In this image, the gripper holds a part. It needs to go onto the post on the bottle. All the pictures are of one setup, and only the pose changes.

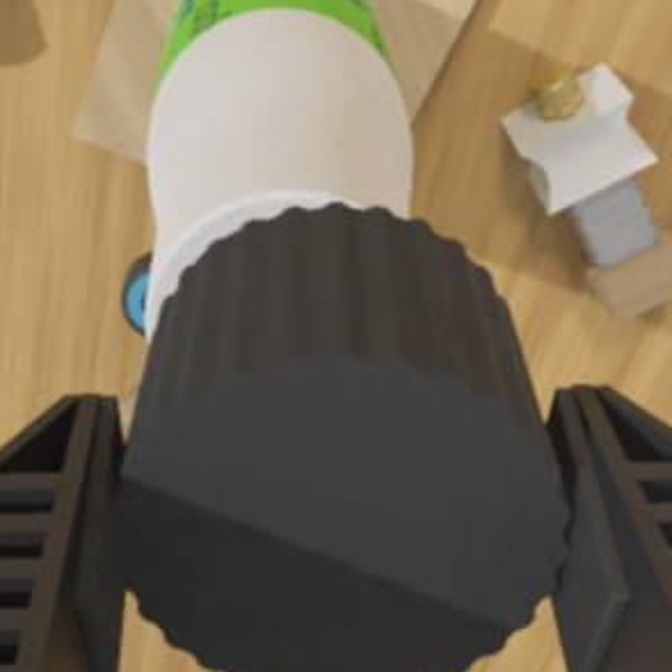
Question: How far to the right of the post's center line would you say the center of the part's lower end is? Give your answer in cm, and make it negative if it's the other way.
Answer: +0.4

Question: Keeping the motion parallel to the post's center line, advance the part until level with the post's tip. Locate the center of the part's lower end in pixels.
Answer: (325, 320)

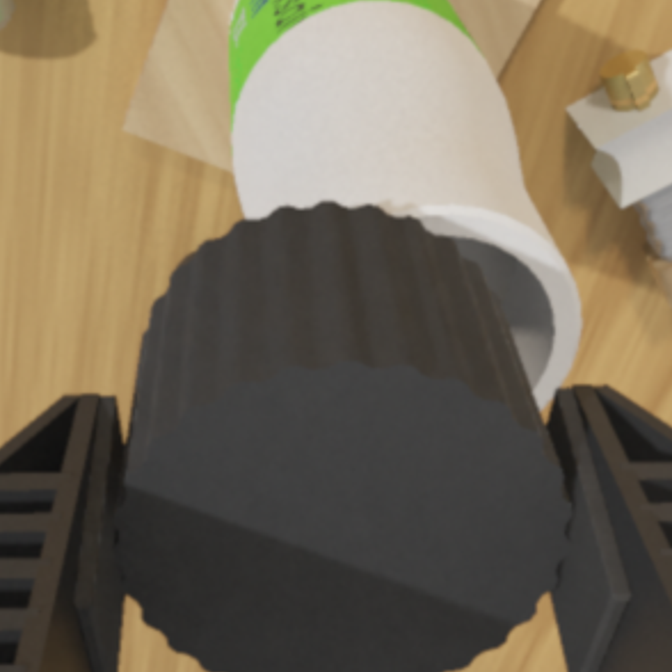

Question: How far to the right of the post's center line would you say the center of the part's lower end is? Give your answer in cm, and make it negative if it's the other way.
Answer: -1.2

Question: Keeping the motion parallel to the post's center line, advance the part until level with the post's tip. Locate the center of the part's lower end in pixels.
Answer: (321, 354)

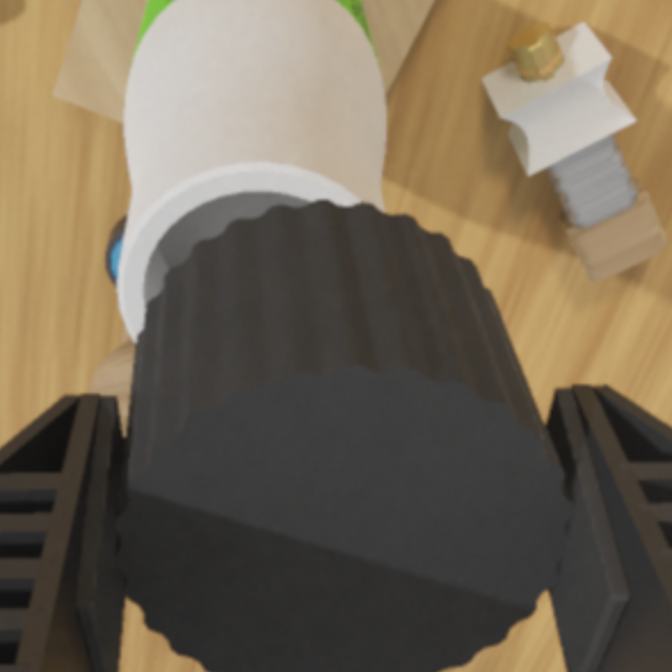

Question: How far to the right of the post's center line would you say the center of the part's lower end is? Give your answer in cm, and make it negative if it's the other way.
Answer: +0.6

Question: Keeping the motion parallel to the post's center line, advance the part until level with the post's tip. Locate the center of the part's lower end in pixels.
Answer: (311, 291)

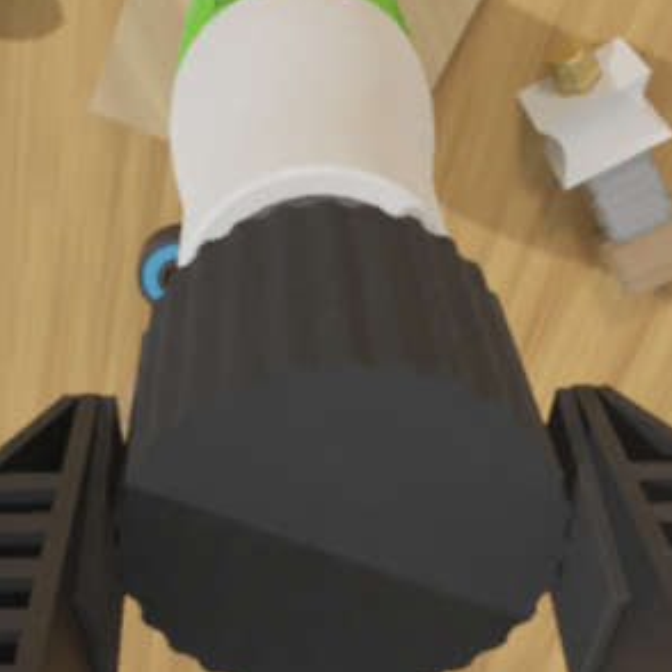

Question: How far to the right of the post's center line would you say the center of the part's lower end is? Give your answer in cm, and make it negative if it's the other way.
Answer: 0.0

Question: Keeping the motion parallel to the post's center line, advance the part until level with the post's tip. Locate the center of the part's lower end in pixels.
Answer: (317, 302)

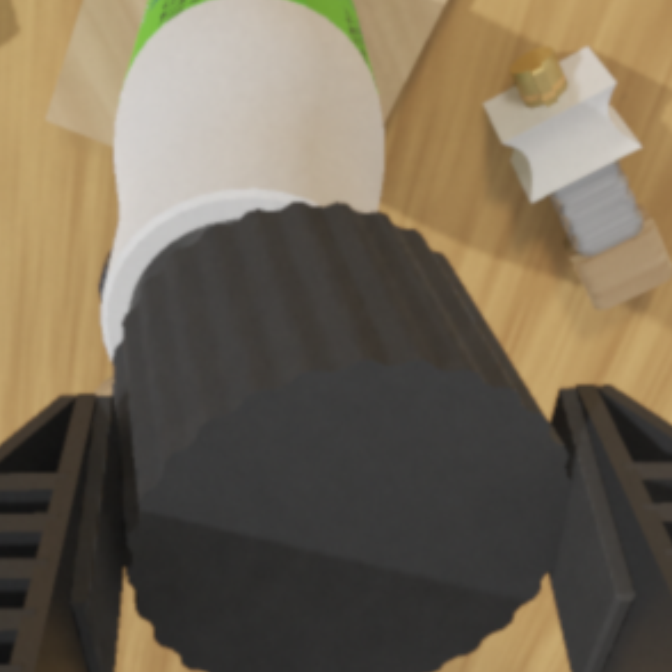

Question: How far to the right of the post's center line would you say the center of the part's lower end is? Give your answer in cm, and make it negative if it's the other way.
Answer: +0.5

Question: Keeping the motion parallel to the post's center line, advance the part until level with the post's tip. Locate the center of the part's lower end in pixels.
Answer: (293, 327)
